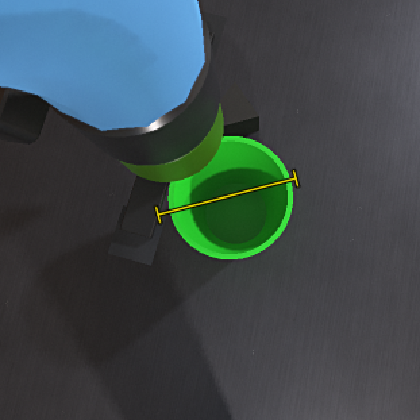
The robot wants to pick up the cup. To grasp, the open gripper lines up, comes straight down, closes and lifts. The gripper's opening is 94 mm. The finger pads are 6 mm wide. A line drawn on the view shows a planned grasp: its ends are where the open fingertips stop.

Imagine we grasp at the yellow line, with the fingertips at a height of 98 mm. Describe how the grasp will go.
The fingers miss it, and close on air.
